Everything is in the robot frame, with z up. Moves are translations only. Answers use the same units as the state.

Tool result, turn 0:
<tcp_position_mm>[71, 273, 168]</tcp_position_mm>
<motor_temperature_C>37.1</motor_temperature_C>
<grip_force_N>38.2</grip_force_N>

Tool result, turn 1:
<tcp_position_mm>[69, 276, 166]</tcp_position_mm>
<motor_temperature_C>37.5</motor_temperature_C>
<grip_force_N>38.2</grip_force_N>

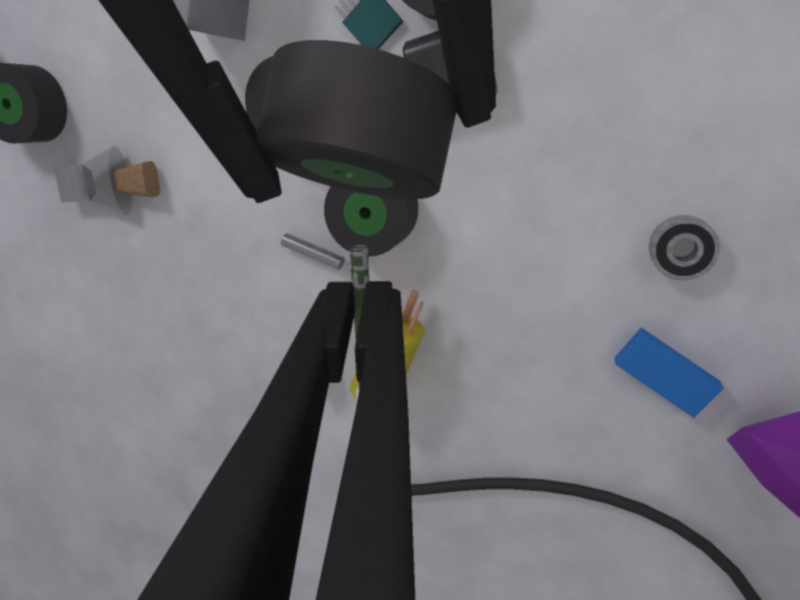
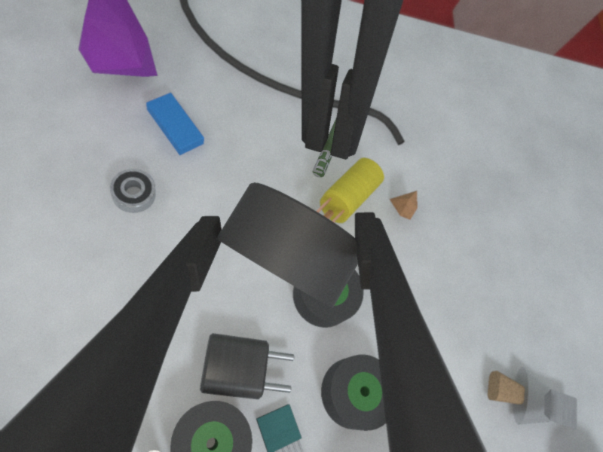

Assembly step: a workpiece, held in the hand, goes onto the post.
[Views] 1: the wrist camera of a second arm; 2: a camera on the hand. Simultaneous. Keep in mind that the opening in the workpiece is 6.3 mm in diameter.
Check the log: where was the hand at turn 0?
[71, 273, 168]
